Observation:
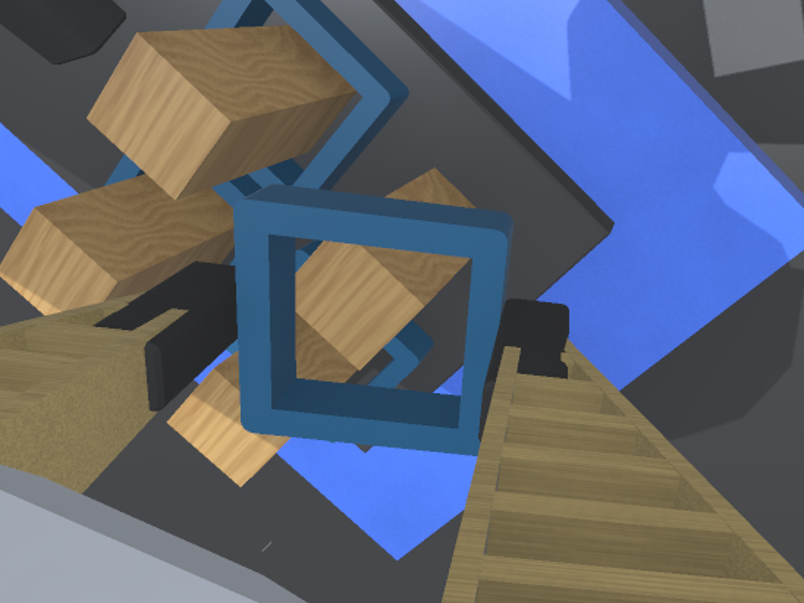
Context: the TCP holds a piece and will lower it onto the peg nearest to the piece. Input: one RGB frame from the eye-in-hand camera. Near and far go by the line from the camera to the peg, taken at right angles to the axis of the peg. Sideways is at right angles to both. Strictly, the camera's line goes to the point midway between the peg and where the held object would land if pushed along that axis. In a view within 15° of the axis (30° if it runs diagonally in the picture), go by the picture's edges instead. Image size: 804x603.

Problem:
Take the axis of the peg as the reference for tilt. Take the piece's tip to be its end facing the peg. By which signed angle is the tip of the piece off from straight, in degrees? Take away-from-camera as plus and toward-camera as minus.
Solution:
+9°
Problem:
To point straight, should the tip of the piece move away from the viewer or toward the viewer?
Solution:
toward
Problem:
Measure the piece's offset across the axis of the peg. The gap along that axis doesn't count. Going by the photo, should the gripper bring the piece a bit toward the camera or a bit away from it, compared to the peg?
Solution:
A bit away from the camera, 7.6 mm.
